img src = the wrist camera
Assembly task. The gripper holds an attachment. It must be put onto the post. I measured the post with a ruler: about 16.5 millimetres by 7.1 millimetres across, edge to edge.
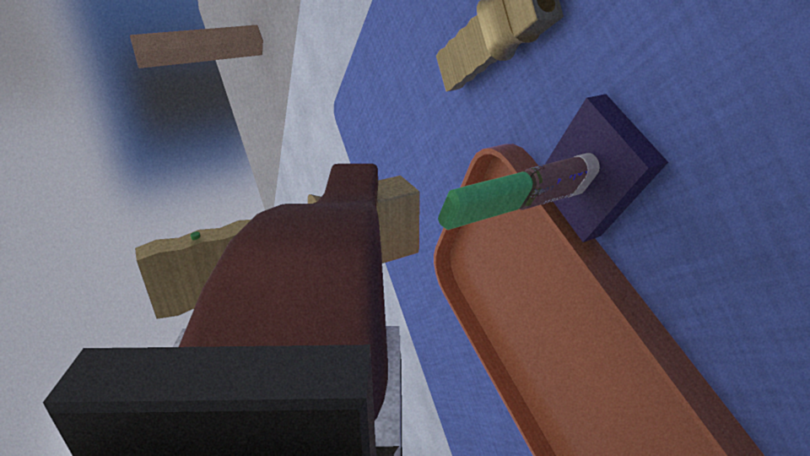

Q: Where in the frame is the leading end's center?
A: (409, 214)

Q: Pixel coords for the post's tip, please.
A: (444, 211)

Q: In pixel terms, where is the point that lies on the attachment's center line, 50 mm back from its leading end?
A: (248, 256)

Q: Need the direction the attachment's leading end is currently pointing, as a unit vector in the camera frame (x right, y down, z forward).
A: [0.88, -0.24, 0.40]

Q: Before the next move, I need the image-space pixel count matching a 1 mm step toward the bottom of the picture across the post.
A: 3.2

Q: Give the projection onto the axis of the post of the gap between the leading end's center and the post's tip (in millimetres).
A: 9.6 mm

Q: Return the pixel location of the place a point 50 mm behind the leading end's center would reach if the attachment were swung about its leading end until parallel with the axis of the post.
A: (248, 256)

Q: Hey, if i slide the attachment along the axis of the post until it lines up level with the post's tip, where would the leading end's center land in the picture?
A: (436, 207)

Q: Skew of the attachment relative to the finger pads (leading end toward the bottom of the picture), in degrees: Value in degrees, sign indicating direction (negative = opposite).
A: 0

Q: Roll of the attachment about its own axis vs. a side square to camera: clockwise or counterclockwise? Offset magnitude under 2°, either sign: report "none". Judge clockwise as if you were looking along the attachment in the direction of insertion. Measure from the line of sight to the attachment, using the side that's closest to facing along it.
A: clockwise

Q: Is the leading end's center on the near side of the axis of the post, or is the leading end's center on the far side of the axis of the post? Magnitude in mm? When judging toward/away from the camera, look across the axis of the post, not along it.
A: far side, 4.7 mm

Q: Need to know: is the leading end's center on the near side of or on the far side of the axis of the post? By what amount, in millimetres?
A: far side, 4.7 mm

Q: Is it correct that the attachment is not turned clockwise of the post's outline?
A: Yes

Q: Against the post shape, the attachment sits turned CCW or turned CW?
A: CCW

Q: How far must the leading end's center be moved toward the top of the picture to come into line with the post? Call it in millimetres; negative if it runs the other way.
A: -2.1

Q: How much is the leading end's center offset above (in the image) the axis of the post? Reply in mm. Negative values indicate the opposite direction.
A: 2.1
